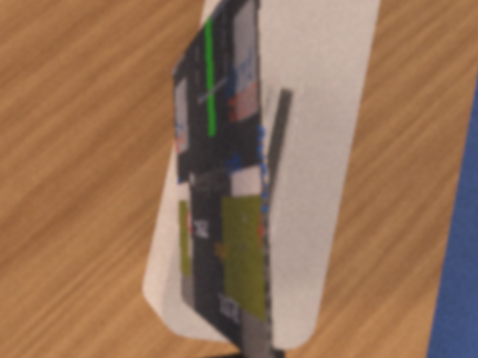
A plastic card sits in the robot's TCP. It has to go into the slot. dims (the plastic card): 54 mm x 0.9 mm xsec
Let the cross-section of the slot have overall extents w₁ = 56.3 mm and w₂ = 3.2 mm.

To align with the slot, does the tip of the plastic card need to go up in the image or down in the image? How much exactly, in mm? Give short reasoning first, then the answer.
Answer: Tip at [178, 184], slot at [264, 199]
Gap along the axis ≈ 1.0 mm
Pushed straight in, it lands at [178, 185]
Its miss has a component of 13.7 px up in the image
Scale that way ≈ 4.16 px/mm
Offset = 13.7 / 4.16 = 3.3 mm
=> Down, 3.3 mm
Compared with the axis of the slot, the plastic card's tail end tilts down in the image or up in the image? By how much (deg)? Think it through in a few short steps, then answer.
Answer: Tip at [178, 184]
50 mm back along its center line: [215, 176]
If it were straight, that would be at [215, 176]
The difference has a component of 0.0 px down in the image
At about 5.81 px/mm, that's 0.0 / 5.81 = 0.0 mm
Its tail end leans asin(0.0 / 50) = 0° that way
=> 0 deg
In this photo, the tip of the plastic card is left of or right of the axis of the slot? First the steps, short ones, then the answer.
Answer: Tip at [178, 184], slot at [264, 199]
Gap along the axis ≈ 1.0 mm
Pushed straight in, it lands at [178, 185]
Its miss has a component of 86.3 px left
Scale that way ≈ 4.26 px/mm
Offset = 86.3 / 4.26 = 20.3 mm
=> Left
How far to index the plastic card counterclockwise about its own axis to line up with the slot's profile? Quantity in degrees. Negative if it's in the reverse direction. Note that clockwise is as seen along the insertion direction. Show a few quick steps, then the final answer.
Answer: Across its tip, its midline runs from [174, 74] to [183, 294]
Matched to the slot, that would run from [202, 79] to [155, 293]
So it's rolled about 14° counterclockwise
=> -14
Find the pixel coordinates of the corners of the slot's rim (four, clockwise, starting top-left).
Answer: [281, 87], [293, 91], [247, 313], [234, 311]
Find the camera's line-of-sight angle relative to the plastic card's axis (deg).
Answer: 7 deg
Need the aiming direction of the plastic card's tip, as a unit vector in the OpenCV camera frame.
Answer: [-0.44, 0.00, 0.90]
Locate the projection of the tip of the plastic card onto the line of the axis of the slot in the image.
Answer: [265, 199]
